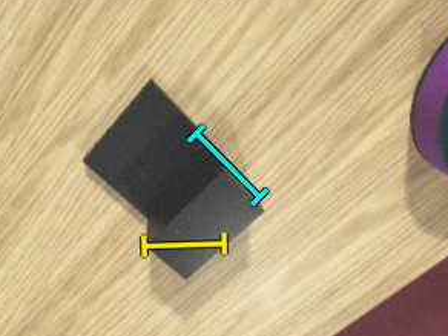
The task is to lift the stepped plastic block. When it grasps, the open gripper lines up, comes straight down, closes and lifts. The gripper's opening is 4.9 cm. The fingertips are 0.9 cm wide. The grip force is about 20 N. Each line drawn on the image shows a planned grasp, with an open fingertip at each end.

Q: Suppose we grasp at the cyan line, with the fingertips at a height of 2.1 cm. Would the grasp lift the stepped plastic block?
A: Yes.
